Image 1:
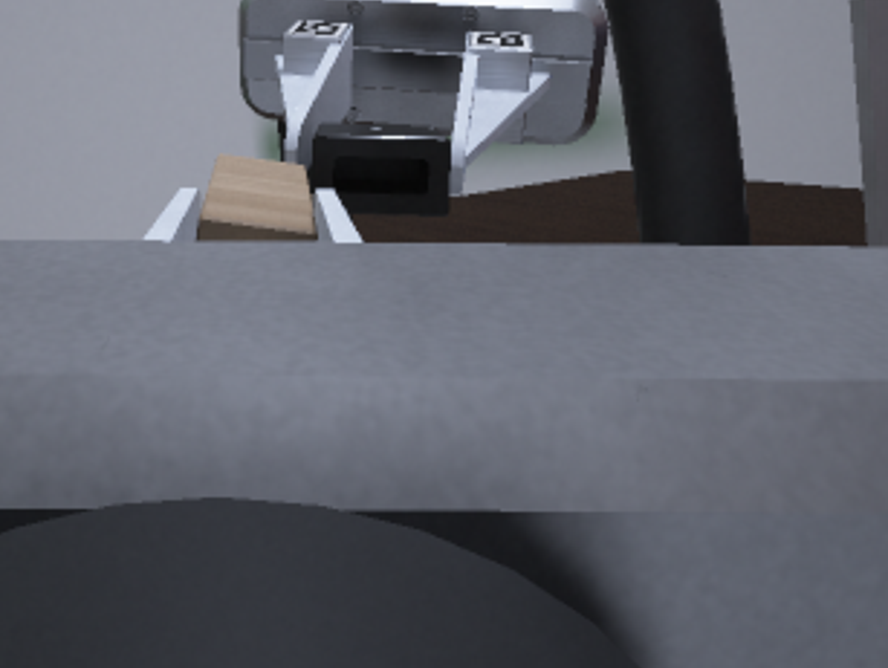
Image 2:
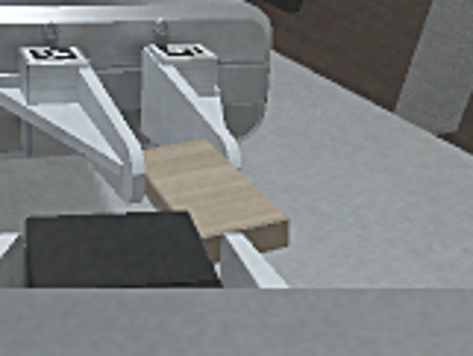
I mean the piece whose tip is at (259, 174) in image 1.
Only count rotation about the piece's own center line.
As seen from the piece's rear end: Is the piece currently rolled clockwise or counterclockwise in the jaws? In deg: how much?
7° clockwise
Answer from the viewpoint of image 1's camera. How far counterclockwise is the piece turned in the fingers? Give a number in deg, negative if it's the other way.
-7
